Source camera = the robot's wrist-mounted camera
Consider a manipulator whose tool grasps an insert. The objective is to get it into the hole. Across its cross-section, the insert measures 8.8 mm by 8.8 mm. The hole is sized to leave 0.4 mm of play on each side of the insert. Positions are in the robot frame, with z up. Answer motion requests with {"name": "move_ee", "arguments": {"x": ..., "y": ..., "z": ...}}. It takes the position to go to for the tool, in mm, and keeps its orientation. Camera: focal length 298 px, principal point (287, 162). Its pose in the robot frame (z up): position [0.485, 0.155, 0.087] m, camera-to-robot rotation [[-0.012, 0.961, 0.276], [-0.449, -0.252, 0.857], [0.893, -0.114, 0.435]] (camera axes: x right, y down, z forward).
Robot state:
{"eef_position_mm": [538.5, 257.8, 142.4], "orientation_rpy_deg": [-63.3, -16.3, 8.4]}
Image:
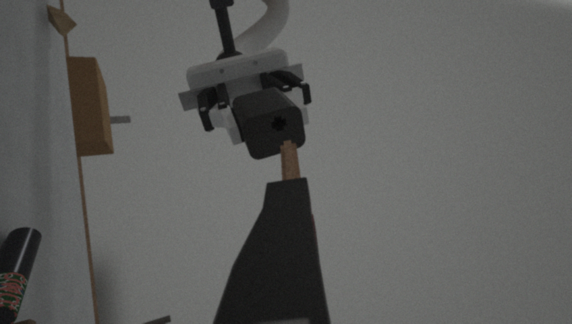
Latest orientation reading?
[-63.3, -16.3, 8.4]
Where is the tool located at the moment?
[538.5, 257.8, 142.4]
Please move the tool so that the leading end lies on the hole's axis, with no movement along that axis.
{"name": "move_ee", "arguments": {"x": 534.2, "y": 256.8, "z": 143.2}}
